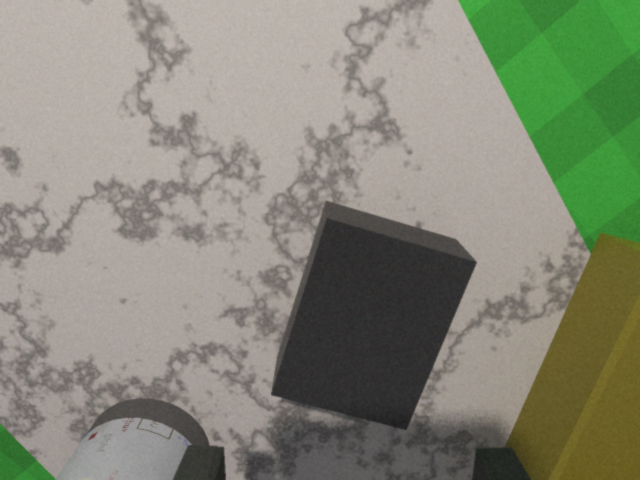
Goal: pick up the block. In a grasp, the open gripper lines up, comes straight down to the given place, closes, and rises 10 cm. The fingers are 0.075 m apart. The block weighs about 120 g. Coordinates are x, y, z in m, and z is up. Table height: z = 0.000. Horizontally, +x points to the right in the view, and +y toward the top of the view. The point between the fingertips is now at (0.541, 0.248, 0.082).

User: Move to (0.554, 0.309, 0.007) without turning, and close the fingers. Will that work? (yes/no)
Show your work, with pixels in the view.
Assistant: Open fingertips: (280, 208) and (462, 210)
Their height above the table: 0.007 m
Way in: clear.
The fingers overlap it by 0.023 m from their tips.
They meet a corner or a slope.
That's too steep for friction to hold.
Answer: no

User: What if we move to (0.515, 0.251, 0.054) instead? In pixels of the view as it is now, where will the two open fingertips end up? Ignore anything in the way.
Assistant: (165, 399) and (376, 400)

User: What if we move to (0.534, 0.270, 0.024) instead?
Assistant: (231, 312) and (417, 313)

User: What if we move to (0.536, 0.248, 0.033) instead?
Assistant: (233, 373) and (422, 375)
